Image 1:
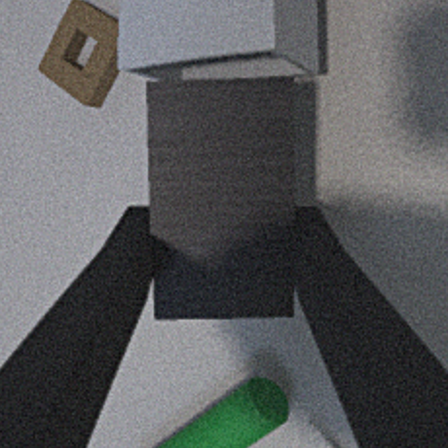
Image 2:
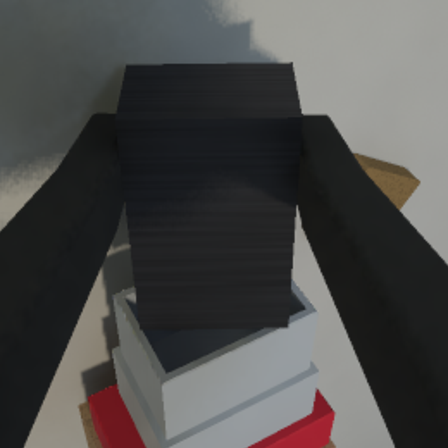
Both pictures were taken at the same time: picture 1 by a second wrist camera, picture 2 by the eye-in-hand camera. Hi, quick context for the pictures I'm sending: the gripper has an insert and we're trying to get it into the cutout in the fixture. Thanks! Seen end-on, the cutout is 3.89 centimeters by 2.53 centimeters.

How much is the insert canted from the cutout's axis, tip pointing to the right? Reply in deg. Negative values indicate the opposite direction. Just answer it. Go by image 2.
1

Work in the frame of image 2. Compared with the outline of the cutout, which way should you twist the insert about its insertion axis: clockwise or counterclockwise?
Twist it counterclockwise.

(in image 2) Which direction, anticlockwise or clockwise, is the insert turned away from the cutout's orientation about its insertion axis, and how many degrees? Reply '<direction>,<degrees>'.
clockwise,28

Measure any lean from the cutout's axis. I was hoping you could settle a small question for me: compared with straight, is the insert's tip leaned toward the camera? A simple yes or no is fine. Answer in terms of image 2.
Yes

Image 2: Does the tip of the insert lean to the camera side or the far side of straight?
It leans to the camera side, by 5°.

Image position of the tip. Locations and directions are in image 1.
(220, 83)

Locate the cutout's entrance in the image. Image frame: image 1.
(219, 70)

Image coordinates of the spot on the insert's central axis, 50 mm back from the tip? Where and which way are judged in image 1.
(223, 274)

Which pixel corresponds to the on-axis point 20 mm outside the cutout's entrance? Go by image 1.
(219, 146)

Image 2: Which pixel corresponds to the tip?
(214, 295)

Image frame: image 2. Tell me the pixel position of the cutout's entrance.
(214, 302)

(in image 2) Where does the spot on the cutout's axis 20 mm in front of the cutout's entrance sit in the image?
(214, 250)

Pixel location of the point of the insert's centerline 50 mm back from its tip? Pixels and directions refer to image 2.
(210, 127)

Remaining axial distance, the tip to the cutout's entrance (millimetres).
3 mm

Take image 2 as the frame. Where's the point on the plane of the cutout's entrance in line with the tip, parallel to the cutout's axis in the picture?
(214, 304)

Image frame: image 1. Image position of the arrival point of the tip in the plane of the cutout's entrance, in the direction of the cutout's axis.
(220, 69)
